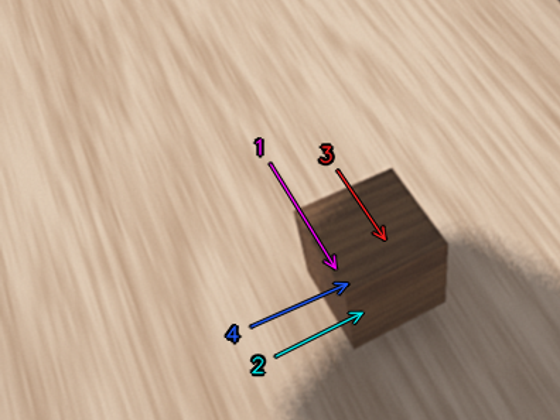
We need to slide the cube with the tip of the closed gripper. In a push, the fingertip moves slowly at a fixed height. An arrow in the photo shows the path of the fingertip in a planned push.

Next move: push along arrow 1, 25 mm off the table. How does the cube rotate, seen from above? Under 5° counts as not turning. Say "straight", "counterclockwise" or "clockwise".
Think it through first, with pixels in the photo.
The push goes from [270, 163] to [335, 268].
In the photo, it goes mostly down.
The center of mass is at [373, 258]. Projected to the push's height, it's at [372, 253].
The push's line passes left of the center of mass.
Pushing down, left of the center of mass, turns it counterclockwise.
Answer: counterclockwise
